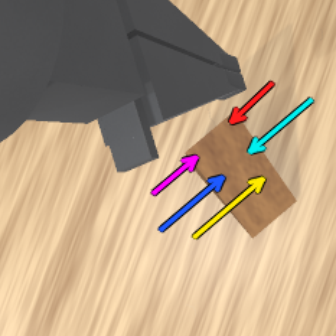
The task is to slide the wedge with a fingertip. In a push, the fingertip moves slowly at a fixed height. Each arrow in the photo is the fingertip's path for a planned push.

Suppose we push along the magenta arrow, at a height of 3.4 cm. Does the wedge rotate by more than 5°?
Yes
